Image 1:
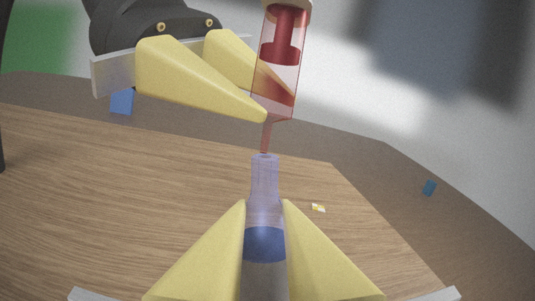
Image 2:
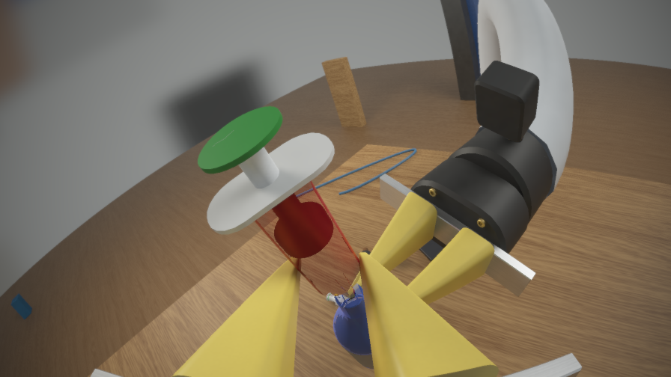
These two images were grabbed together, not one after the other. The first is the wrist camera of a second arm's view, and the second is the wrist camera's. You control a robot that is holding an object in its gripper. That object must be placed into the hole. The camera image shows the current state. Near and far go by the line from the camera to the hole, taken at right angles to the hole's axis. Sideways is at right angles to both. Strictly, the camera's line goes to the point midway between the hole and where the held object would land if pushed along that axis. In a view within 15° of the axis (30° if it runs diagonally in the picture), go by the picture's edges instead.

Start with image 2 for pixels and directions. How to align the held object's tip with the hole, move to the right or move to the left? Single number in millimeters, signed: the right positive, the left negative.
-1
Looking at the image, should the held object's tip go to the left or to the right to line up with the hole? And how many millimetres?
Left, 1 mm
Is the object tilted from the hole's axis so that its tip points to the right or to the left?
Right
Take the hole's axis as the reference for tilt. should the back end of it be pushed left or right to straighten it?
right
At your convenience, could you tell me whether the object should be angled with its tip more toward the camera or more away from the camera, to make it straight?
Away
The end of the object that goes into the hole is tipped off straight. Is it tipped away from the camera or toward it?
toward
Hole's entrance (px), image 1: [265, 156]
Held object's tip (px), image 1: [263, 152]
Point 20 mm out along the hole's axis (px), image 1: [266, 113]
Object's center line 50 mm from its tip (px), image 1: [281, 45]
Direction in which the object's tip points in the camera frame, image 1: [-0.17, 0.97, 0.15]
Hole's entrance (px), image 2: [348, 294]
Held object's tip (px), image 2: [351, 292]
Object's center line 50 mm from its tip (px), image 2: [296, 220]
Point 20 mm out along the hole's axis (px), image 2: [338, 274]
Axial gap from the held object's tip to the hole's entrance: 2 mm
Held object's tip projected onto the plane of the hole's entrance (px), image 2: [352, 293]
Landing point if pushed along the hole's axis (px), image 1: [263, 157]
